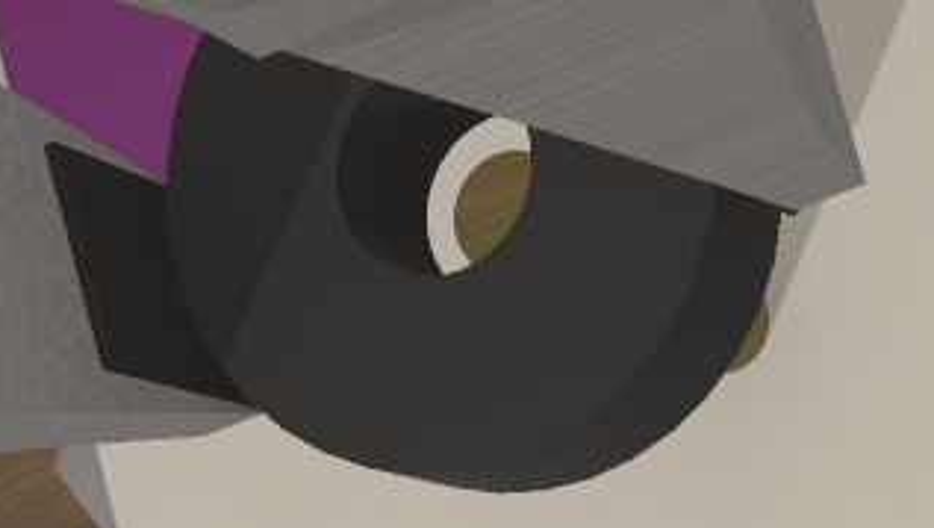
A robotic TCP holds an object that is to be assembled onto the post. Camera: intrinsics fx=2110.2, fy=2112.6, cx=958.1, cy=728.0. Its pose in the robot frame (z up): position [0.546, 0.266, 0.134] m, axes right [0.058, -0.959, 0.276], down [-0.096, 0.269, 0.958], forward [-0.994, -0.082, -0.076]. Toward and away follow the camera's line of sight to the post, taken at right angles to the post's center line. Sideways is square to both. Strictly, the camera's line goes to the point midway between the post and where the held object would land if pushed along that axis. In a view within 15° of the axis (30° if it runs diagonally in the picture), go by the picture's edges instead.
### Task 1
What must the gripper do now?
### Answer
It's lined up and straight, so push it straight on.

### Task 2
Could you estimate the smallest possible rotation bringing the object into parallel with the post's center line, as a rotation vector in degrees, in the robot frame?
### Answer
[0, 0, 0]

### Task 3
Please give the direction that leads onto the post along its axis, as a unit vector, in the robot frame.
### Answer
[-0.95, -0.32, 0.00]

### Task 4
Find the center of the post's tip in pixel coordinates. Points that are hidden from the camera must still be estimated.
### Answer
(511,214)

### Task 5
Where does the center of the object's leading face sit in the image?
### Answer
(516,211)

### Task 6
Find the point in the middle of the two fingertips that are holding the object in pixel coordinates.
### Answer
(500,214)

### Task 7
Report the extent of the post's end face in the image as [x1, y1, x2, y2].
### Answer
[454, 150, 569, 278]

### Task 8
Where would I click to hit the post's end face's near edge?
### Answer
(562,241)

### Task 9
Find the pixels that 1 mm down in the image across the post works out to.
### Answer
13.6

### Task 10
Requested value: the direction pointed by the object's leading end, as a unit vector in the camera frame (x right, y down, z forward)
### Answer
[0.25, 0.00, 0.97]

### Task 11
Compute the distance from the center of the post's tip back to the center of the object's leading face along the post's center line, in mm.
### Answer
1.7 mm

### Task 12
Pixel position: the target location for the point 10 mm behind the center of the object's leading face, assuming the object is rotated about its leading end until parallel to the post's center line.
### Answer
(449,176)

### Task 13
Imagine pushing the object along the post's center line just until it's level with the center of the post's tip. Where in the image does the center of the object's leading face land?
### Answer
(527,216)
